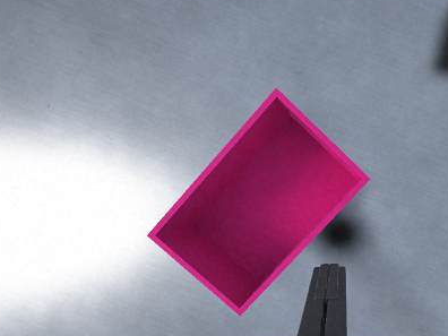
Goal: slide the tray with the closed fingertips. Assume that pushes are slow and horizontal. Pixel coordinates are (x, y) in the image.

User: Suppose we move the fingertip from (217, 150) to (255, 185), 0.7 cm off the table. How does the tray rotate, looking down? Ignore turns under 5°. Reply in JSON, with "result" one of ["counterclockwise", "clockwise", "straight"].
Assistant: {"result": "straight"}
